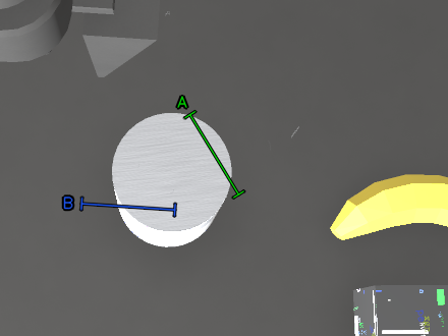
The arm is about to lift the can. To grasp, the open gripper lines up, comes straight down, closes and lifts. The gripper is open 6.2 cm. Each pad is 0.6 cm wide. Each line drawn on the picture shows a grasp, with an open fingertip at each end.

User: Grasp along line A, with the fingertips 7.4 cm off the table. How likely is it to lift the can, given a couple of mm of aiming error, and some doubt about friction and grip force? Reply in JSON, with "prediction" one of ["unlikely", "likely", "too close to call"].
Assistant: {"prediction": "unlikely"}
